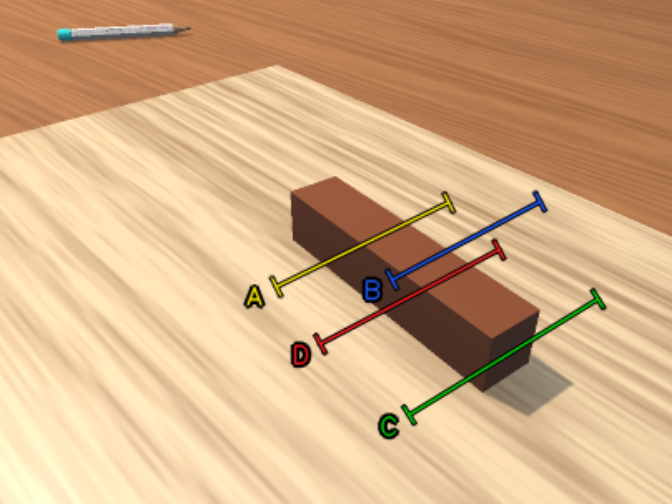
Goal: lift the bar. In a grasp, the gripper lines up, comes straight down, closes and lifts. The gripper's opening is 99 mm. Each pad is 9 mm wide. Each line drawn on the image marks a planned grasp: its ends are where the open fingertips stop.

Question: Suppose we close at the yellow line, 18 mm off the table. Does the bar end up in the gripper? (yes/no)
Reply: yes
